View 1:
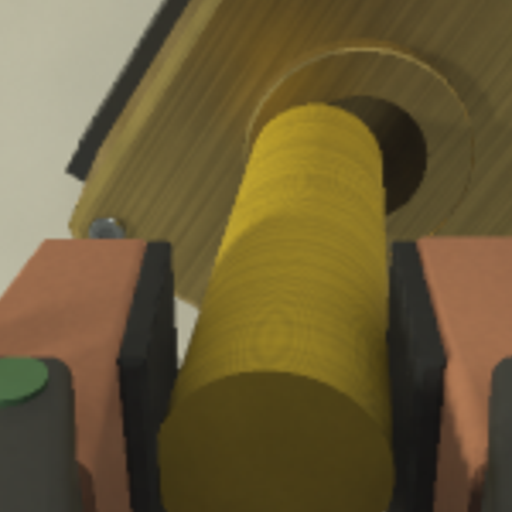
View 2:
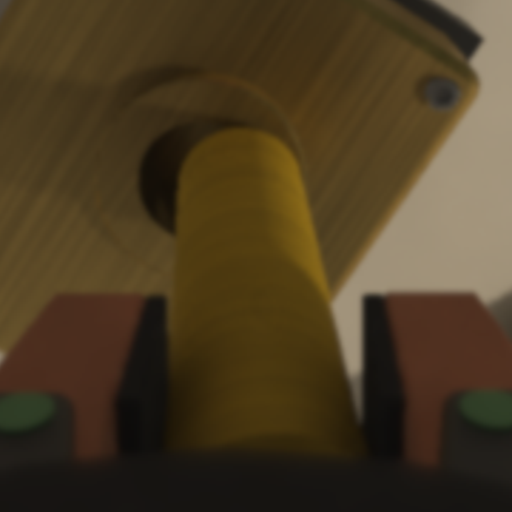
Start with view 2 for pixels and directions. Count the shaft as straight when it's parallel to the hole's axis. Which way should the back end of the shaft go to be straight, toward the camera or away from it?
Toward the camera, by 2.8°.

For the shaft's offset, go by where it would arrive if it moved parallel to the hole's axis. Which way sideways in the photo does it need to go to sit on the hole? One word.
left

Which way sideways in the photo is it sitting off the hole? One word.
right

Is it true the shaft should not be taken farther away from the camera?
No

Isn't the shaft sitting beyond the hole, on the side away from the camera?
No

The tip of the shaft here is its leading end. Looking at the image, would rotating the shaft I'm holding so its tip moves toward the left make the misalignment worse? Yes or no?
Yes

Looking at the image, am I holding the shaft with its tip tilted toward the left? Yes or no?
Yes
